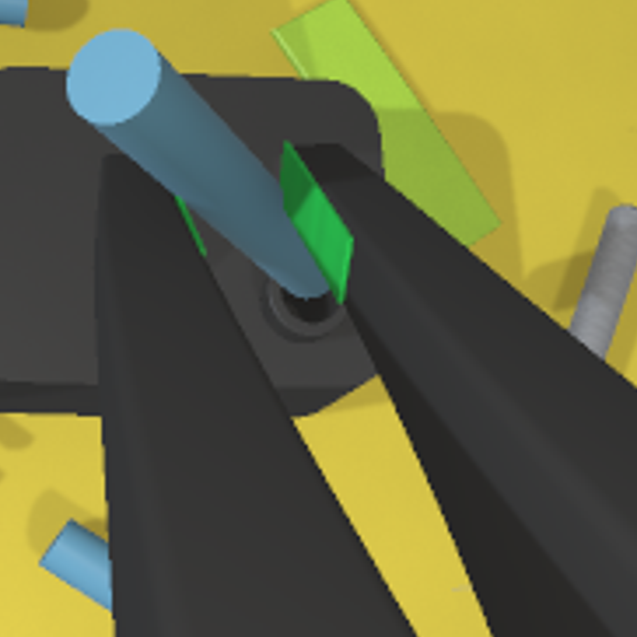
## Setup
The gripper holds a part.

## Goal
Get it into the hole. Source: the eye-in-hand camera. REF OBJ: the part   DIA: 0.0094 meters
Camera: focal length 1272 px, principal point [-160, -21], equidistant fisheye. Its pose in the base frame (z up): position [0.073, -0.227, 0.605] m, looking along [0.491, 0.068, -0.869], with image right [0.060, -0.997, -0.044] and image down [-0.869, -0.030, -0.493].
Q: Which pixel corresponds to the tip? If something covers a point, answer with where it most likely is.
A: [309, 266]

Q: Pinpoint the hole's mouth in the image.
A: [311, 291]

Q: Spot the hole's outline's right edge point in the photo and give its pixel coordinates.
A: [342, 289]

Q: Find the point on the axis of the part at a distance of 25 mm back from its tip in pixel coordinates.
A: [263, 221]

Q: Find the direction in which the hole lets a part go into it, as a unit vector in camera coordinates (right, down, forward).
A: [0.04, 0.49, 0.87]

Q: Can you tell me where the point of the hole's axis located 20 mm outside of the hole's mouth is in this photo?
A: [352, 252]

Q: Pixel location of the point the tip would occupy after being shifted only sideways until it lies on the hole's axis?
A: [340, 264]

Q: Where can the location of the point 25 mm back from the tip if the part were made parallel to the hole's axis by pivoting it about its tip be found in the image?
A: [366, 208]

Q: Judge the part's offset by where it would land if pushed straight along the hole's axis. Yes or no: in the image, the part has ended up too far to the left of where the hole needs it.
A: Yes

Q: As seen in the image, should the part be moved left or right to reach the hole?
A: Right

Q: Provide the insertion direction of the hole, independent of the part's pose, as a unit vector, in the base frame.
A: [0.00, 0.00, -1.00]

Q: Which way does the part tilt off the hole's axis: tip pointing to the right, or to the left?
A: Right

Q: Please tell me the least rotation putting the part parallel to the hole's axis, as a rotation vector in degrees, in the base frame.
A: [31, 1, 0]

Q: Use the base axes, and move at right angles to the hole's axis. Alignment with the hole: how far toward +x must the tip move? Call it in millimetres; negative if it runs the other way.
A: 0

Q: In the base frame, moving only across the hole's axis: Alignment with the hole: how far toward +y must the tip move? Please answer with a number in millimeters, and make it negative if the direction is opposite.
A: -5

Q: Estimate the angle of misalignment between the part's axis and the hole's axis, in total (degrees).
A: 31
